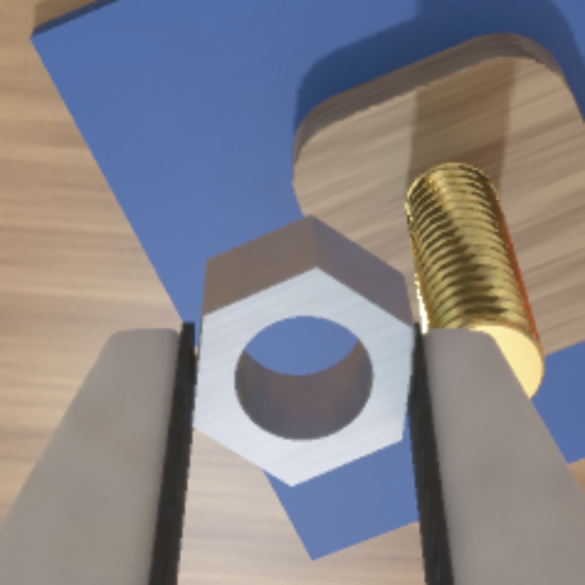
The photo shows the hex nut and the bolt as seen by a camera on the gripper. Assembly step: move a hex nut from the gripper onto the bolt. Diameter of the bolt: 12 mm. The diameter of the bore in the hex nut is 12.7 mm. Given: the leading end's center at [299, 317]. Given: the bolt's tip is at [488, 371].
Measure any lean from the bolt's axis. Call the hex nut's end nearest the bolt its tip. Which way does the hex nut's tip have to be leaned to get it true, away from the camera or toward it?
Toward
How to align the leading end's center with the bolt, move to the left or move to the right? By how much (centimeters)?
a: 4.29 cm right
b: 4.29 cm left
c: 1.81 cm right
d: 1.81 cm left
c
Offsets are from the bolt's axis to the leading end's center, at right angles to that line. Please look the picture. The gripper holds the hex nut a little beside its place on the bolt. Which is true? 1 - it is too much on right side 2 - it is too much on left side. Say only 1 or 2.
2
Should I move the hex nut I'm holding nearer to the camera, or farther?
I should move it farther.
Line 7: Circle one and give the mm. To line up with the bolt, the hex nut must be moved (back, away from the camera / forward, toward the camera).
Back, away from the camera, 11.7 mm
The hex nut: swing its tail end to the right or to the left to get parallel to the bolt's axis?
Left
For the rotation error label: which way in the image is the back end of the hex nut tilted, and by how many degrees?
Right, 2.1°
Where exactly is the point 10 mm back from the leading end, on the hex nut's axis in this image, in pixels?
[303, 377]
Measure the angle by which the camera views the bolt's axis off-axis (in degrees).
37.4
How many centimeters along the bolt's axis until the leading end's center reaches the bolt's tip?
0.40 cm
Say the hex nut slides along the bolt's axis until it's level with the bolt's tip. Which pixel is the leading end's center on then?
[298, 293]
